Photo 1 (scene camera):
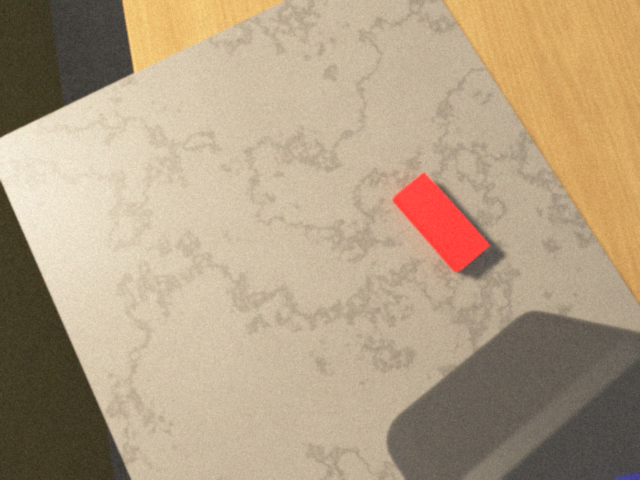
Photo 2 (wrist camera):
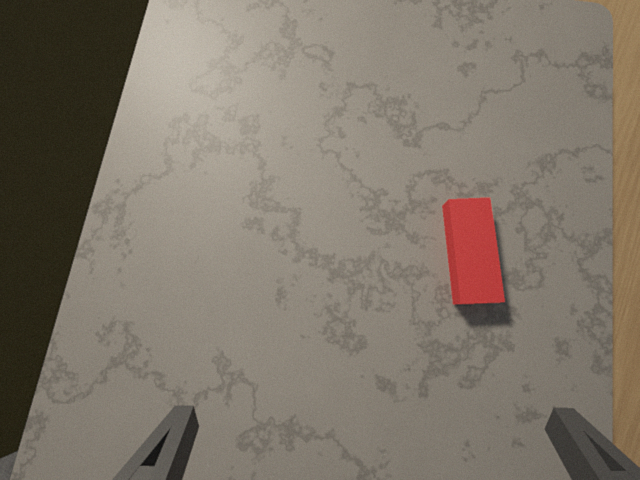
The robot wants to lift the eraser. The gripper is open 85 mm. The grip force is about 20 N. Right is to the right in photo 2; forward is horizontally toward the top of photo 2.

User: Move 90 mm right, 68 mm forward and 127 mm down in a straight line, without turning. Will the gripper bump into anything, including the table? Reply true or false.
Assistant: true
